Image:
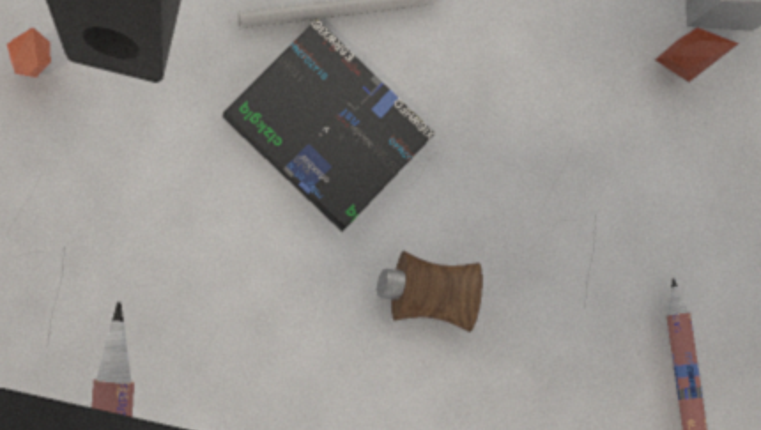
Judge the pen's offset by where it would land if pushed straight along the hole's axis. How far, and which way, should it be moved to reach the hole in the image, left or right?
12.1 mm left
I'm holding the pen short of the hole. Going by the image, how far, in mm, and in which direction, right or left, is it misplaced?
12.1 mm, right
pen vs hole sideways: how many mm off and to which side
12.1 mm, right
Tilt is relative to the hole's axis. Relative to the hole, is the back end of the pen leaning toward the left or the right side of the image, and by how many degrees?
Toward the right side, 9.3 degrees
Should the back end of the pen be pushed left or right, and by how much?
Left, 9.3°
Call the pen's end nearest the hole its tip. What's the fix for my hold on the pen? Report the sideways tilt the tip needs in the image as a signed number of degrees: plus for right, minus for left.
9.3°
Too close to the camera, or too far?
Too far.
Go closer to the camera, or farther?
Closer.
